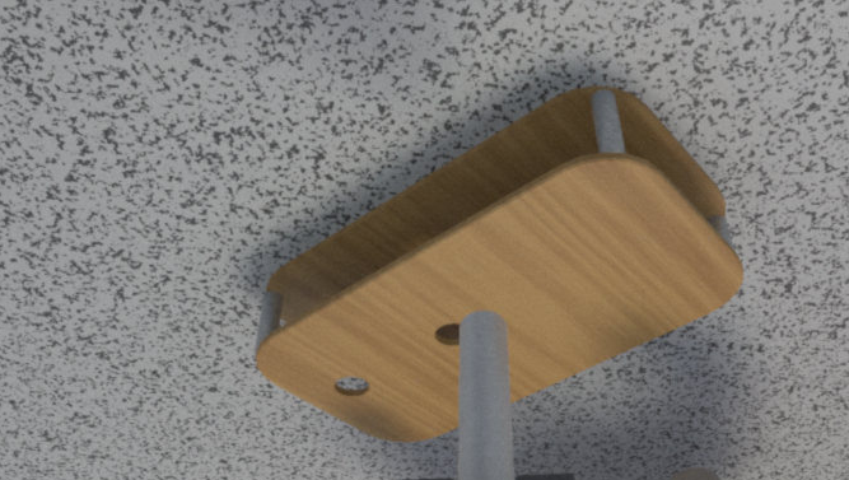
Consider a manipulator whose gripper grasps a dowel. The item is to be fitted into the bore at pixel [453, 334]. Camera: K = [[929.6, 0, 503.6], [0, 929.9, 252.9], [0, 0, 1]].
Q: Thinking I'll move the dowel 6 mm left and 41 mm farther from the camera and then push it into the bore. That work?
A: No. Swing the dowel's tail end 10 deg farther from the camera, pivoting on its tip. Then make that move, and guide it straight in.

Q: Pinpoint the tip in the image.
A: [483, 327]

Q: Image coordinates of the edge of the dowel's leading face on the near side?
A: [483, 310]

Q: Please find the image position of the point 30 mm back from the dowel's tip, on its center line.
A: [486, 462]

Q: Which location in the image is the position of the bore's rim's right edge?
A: [472, 334]

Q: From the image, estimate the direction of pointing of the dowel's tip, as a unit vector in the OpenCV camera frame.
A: [-0.03, -0.63, 0.77]

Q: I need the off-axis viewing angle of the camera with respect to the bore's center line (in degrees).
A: 54 deg

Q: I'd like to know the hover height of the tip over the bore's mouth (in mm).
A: 28 mm

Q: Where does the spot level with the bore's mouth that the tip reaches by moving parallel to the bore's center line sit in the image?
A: [479, 213]
